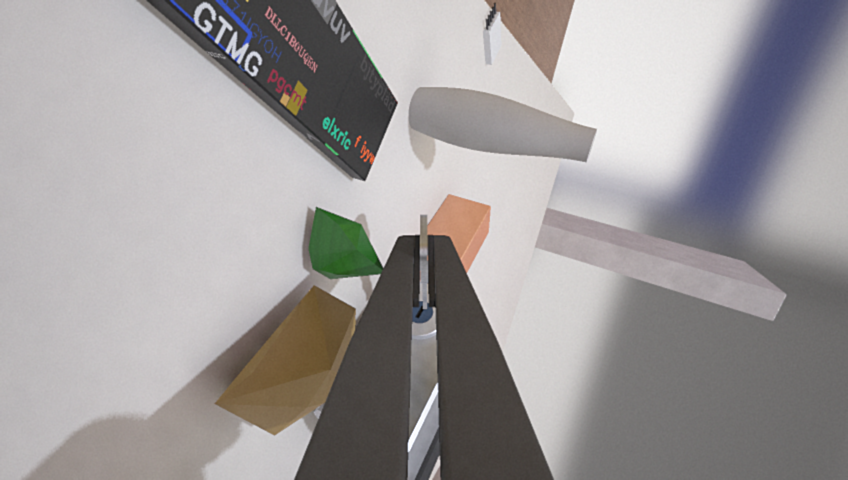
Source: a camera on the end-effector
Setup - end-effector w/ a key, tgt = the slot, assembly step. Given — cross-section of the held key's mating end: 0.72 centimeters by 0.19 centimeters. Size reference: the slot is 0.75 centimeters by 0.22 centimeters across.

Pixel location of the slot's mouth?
x=420, y=312
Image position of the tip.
x=425, y=306
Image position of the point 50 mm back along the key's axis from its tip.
x=423, y=238
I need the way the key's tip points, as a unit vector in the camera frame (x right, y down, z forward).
[0.01, 0.66, 0.75]
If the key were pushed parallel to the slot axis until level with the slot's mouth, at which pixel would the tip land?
x=425, y=314
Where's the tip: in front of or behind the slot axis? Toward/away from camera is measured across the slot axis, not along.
In front
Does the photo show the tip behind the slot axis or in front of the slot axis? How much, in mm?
In front, 1.5 mm
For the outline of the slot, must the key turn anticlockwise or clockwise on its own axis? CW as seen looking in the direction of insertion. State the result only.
Clockwise
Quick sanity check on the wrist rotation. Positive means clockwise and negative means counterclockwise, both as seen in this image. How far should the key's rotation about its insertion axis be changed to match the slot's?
26.6°
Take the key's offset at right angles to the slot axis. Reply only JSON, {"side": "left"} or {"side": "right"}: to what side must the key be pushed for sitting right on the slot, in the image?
{"side": "left"}
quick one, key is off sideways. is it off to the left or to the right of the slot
to the right
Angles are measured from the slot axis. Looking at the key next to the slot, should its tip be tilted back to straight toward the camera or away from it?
Its tip should be tilted back toward the camera.
